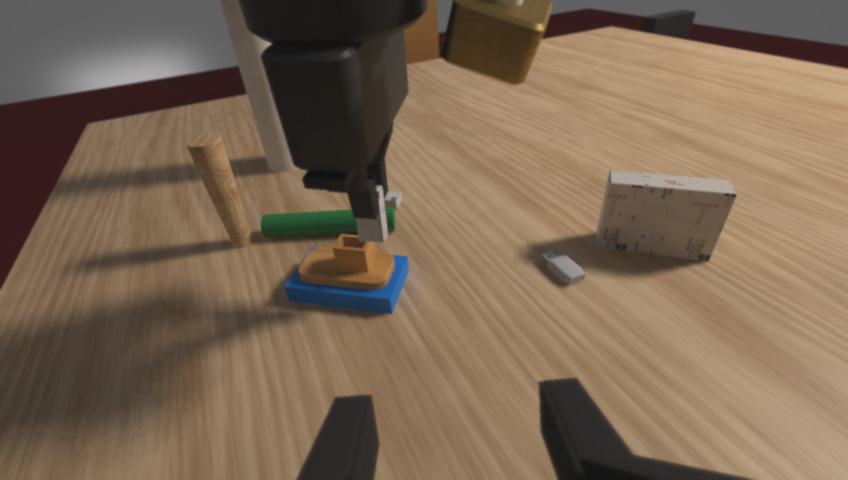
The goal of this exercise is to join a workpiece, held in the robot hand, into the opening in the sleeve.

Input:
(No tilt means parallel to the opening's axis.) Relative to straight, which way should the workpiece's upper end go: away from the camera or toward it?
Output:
Its upper end should go toward the camera.
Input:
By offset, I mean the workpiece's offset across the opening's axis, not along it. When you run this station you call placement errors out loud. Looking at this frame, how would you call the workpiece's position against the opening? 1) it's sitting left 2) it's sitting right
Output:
2
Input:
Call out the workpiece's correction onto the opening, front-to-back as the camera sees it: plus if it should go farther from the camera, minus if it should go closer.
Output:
+16 mm
